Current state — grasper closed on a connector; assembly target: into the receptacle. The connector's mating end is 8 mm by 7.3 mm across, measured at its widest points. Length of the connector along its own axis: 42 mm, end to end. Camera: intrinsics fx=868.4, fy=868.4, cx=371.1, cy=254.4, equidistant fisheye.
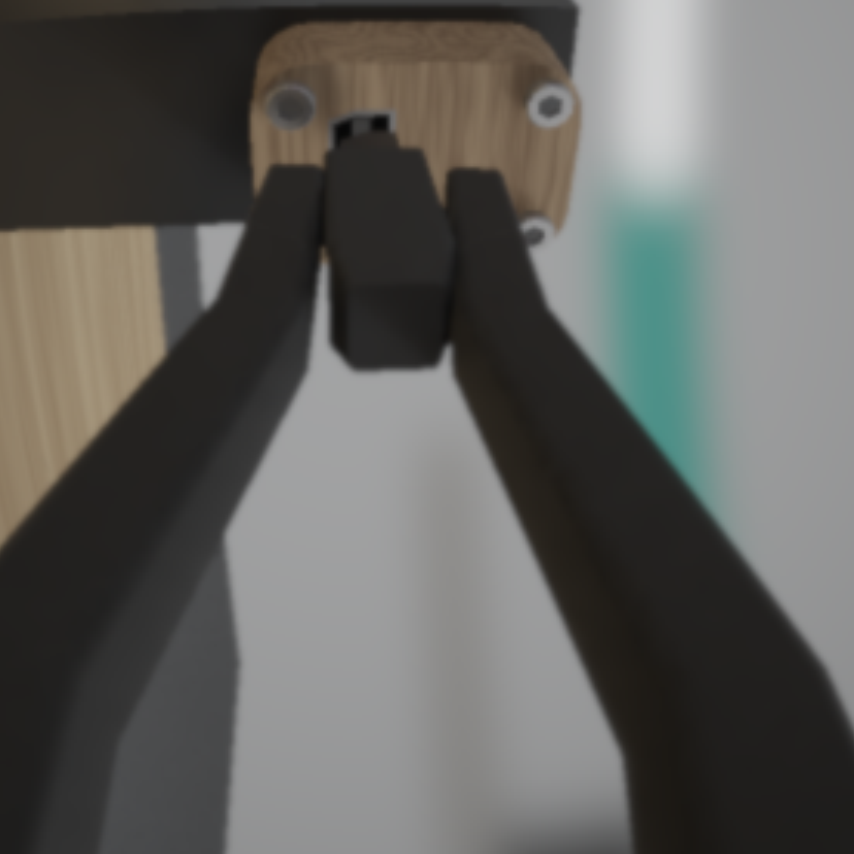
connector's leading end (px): [367, 160]
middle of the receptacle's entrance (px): [361, 142]
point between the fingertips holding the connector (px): [384, 205]
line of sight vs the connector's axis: 21°
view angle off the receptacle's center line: 28°
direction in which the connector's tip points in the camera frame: [-0.06, -0.45, 0.89]
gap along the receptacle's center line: 4.6 mm
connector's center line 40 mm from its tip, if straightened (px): [392, 367]
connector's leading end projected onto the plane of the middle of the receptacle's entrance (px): [366, 143]
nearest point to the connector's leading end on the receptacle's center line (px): [363, 159]
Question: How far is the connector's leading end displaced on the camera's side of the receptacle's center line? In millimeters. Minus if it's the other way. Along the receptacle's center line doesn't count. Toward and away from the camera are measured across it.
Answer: -0.3
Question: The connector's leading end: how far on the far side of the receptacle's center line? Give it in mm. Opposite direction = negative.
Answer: 0.3
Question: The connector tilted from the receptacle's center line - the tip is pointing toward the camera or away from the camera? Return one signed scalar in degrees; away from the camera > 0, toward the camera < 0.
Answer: 8
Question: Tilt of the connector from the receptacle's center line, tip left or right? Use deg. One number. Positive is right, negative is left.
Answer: -1
